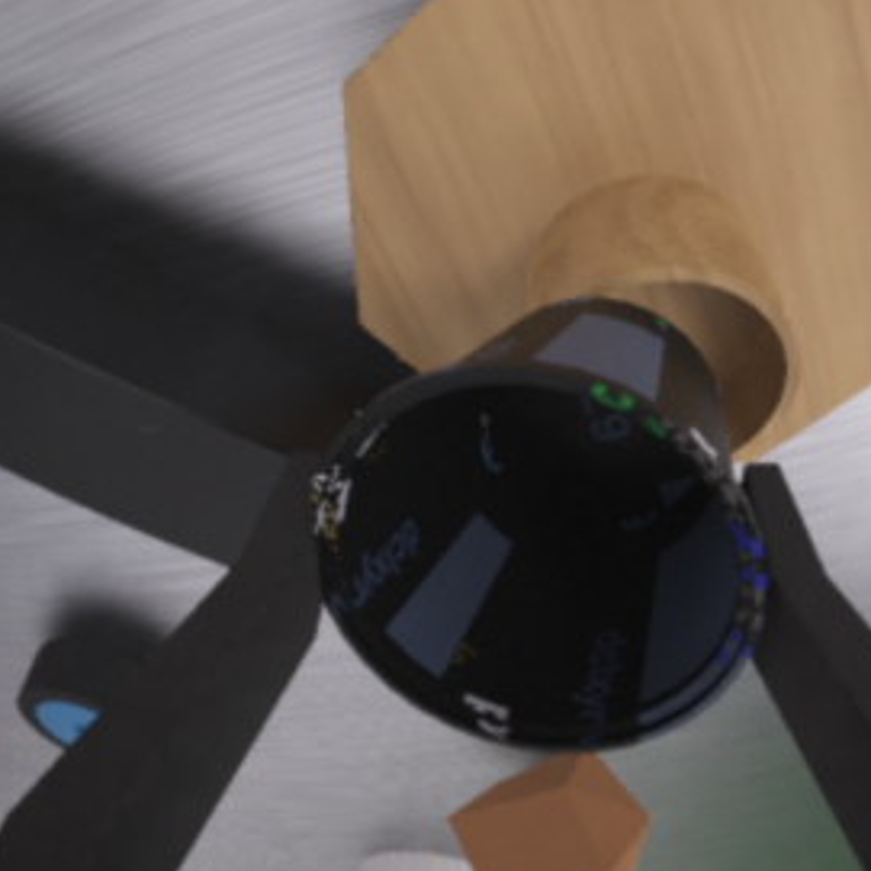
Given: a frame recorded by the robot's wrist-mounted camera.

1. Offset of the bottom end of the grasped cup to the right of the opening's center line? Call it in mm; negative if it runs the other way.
-10.2

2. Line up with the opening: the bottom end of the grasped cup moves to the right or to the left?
Right

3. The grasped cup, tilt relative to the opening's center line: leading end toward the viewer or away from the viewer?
Away

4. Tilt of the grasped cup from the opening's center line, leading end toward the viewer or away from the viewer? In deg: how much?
Away, 18.6°

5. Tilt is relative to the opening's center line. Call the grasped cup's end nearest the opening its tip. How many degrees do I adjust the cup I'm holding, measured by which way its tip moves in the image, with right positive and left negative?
-9.8°

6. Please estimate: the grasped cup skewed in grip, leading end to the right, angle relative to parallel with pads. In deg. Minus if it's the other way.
12.7

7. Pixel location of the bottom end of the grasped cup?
(597, 416)

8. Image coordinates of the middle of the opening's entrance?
(663, 386)

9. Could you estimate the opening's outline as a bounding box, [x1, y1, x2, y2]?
[537, 280, 786, 475]

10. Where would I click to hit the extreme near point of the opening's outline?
(654, 281)

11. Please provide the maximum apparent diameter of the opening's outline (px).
250 px

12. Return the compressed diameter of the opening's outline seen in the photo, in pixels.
192 px

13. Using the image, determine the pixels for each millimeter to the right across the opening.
6.6

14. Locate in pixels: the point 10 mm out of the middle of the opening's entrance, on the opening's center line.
(670, 431)

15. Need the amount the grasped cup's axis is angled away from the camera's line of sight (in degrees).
25.6°

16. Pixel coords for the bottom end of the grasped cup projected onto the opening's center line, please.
(668, 415)

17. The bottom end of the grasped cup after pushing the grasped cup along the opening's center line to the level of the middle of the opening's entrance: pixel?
(595, 387)

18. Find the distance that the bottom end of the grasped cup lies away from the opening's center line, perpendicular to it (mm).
10.3 mm
